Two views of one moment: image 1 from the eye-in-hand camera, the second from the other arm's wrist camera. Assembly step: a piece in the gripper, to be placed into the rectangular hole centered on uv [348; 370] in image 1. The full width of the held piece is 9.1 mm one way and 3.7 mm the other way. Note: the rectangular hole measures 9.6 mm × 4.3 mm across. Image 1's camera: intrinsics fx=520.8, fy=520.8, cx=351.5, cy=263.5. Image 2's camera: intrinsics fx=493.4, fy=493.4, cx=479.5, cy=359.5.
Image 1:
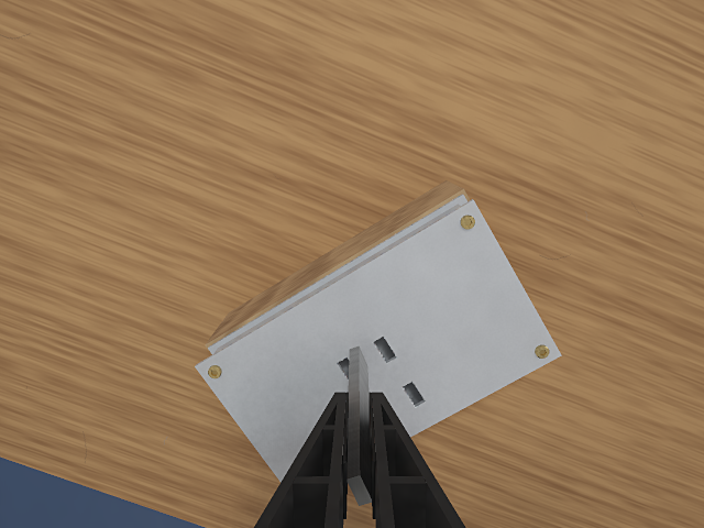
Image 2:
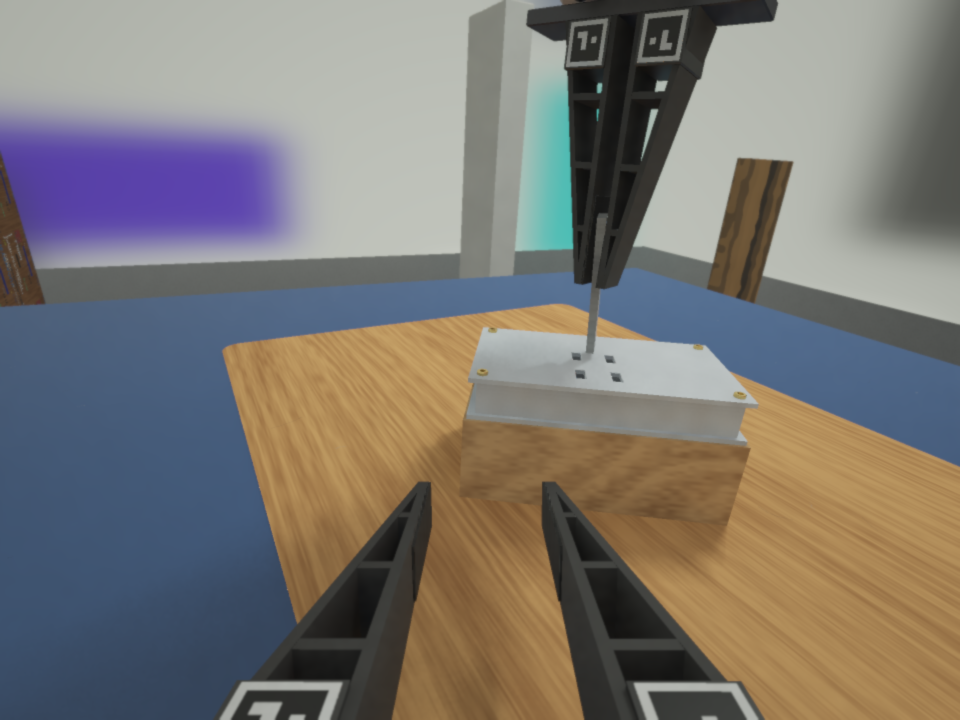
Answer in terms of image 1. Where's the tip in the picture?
[358, 357]
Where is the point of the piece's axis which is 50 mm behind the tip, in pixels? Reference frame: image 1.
[359, 454]
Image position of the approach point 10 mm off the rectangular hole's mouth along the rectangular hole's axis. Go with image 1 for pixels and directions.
[348, 383]
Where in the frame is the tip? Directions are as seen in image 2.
[590, 349]
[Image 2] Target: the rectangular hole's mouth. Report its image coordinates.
[576, 356]
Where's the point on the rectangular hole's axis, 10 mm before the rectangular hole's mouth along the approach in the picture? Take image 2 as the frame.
[579, 336]
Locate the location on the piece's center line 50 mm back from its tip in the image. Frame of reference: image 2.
[599, 246]
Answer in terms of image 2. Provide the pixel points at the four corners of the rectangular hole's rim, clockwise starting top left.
[571, 352], [580, 352], [582, 360], [573, 359]
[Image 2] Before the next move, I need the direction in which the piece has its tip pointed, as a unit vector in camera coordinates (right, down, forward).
[0.03, 0.88, 0.47]
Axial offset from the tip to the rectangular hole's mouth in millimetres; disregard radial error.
2.8 mm
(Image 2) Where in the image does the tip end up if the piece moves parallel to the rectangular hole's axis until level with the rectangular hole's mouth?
[589, 354]
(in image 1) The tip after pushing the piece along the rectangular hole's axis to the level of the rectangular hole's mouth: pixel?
[358, 354]
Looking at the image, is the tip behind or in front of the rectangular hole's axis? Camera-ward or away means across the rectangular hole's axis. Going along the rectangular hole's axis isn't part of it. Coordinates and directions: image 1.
in front
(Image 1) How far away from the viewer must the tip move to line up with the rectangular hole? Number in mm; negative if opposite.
6.5
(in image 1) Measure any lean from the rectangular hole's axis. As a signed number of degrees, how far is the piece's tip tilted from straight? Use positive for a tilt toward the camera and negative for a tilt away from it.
+7.3°
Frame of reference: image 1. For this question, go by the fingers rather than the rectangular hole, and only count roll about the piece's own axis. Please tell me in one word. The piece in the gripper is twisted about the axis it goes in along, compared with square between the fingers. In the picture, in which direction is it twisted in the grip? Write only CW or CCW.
CCW
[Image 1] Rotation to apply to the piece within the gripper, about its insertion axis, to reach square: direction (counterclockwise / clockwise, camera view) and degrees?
clockwise, 20.6°
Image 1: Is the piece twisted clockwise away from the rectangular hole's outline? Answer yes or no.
Yes
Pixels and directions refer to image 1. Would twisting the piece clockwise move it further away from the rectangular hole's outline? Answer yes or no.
Yes
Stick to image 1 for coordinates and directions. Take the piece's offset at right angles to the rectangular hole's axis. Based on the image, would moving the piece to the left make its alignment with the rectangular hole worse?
No
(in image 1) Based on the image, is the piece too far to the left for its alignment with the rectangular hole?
No
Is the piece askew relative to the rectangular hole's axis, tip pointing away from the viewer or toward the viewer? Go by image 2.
away
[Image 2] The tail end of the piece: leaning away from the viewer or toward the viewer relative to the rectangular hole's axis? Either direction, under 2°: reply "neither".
toward
